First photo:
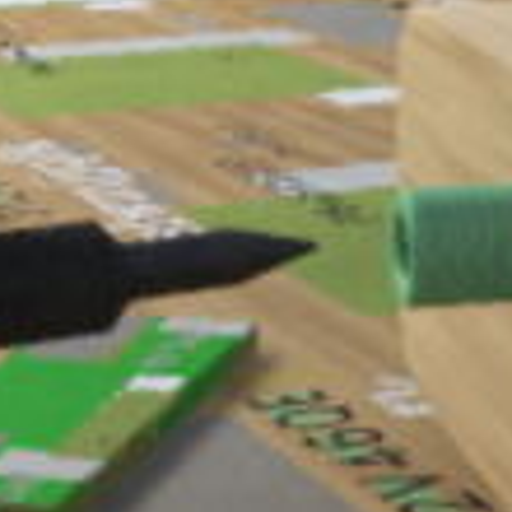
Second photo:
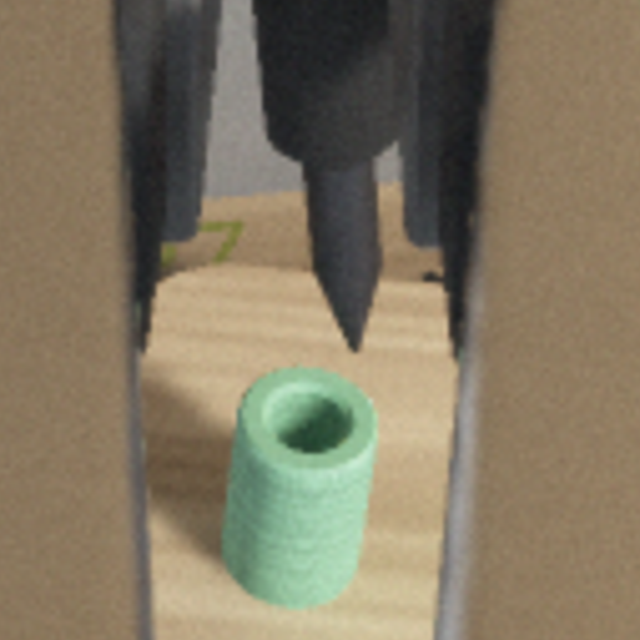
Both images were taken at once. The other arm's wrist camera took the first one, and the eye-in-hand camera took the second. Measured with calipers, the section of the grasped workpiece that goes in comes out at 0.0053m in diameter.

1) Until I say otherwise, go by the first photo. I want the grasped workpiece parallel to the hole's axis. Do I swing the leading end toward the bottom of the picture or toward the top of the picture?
Down
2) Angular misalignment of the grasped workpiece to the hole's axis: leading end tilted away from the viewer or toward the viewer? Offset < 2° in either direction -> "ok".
Away
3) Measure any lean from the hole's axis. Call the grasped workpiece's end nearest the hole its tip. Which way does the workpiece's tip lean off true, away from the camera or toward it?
Away
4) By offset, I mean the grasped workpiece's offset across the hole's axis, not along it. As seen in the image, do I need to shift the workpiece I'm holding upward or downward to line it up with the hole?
downward
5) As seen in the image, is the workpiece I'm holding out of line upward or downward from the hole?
upward
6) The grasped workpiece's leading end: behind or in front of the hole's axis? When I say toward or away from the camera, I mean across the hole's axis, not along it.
Behind
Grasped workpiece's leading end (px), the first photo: [316, 245]
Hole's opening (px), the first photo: [400, 249]
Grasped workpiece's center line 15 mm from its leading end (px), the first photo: [159, 267]
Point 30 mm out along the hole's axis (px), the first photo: [68, 269]
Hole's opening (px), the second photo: [308, 416]
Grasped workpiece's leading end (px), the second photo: [354, 349]
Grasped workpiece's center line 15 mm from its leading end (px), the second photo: [340, 185]
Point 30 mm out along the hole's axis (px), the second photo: [353, 98]
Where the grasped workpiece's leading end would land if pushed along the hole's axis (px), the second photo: [344, 421]
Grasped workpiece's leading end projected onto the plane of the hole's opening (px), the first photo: [394, 240]
